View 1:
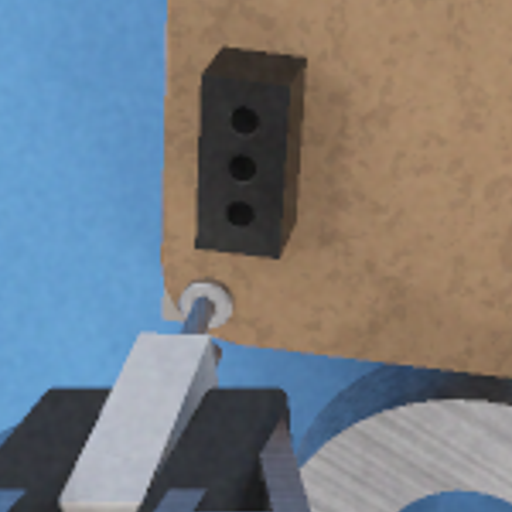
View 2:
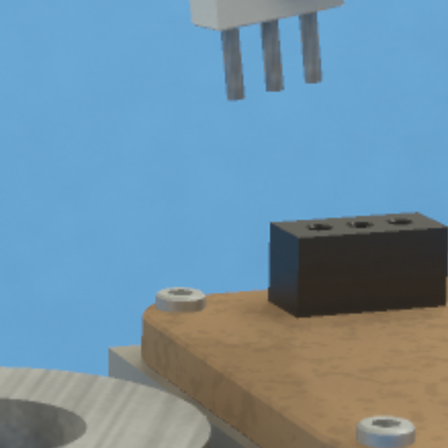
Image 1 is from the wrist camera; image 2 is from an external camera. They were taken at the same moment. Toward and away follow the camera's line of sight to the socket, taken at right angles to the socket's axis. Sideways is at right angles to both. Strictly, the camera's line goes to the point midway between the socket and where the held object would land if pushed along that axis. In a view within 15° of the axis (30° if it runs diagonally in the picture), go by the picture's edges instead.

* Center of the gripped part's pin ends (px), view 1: [211, 351]
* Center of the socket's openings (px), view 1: [241, 169]
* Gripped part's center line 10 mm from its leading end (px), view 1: [184, 418]
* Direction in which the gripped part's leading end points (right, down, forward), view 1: [0.02, -0.52, 0.86]
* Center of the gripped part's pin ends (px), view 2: [275, 90]
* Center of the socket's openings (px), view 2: [359, 224]
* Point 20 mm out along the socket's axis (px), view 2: [364, 53]
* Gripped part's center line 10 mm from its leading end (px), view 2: [267, 2]
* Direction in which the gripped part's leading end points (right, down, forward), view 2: [0.11, 0.94, 0.32]
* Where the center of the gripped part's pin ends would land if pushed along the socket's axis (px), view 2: [271, 233]
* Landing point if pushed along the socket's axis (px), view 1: [248, 273]
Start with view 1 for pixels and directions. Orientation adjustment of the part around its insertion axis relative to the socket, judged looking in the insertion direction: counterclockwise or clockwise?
clockwise
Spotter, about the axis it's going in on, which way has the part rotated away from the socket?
Counterclockwise
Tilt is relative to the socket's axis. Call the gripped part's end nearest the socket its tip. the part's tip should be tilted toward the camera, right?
no
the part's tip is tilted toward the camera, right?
yes
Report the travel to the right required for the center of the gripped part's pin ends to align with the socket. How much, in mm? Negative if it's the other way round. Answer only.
-5.4
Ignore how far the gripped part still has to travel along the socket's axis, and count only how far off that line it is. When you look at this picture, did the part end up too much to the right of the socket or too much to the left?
right
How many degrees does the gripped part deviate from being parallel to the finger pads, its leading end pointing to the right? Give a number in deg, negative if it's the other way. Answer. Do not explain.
1
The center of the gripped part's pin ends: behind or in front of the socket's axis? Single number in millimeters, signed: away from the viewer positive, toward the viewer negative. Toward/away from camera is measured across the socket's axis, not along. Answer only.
10.2
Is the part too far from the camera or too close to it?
Too far from the camera, by 10.2 mm.
